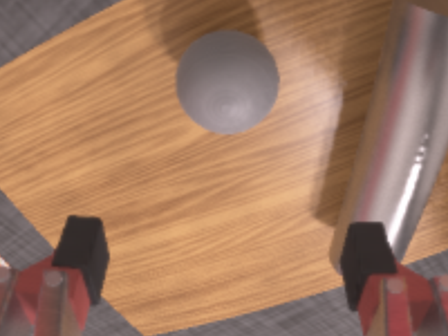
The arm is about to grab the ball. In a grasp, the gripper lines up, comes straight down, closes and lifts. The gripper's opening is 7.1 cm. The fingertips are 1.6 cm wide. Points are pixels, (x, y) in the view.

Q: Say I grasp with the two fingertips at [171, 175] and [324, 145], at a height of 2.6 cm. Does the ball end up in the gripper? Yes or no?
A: No
